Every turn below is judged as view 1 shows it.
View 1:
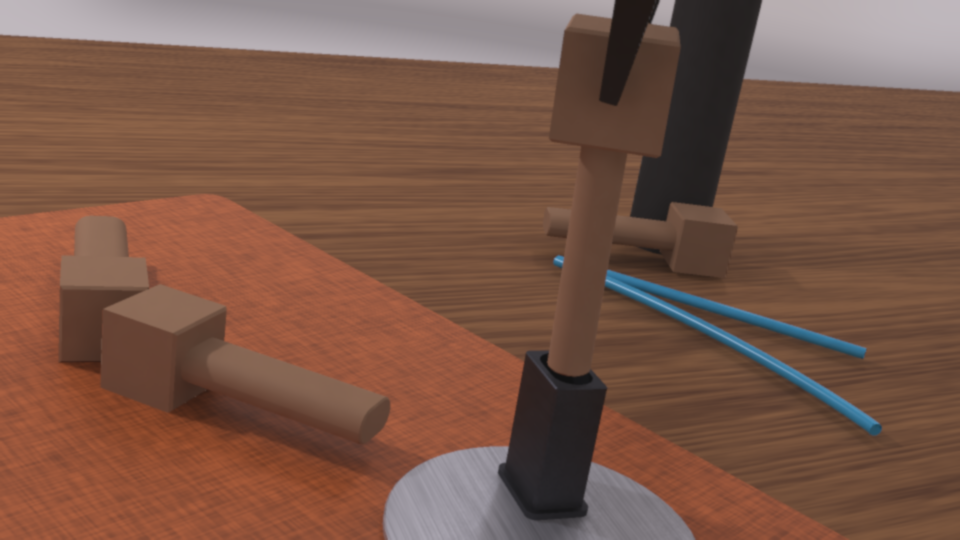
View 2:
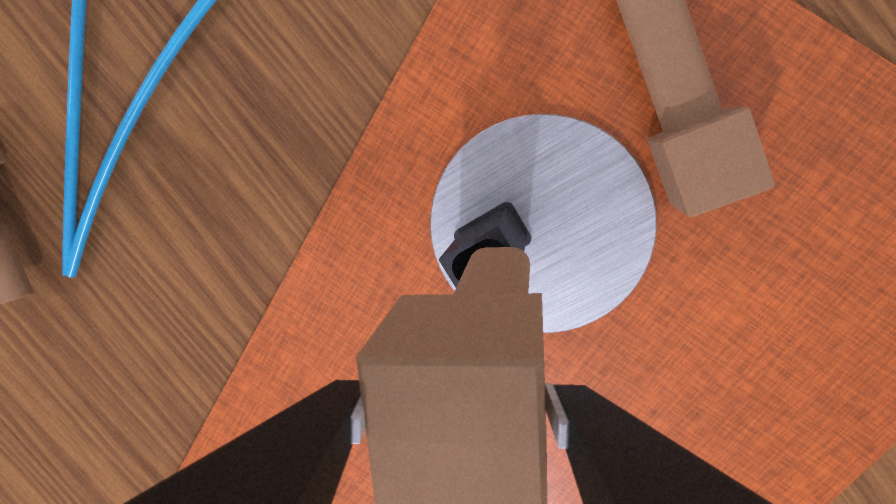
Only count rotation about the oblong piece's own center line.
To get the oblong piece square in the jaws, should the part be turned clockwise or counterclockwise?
clockwise
